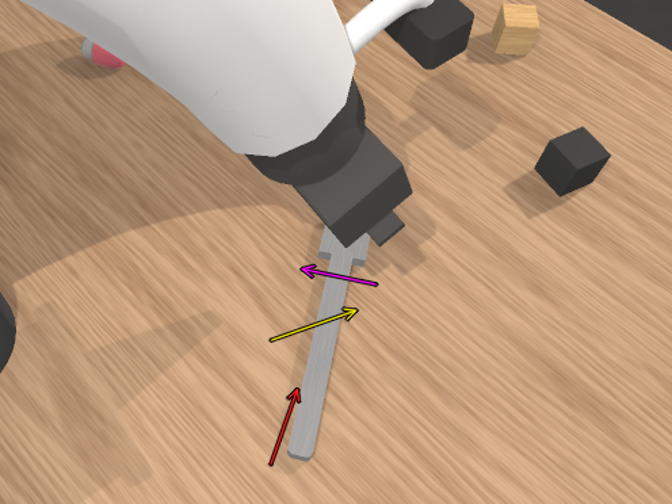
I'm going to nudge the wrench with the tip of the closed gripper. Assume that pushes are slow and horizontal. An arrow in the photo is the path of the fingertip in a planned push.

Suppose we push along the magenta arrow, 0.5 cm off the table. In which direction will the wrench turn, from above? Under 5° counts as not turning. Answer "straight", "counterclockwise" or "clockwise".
counterclockwise
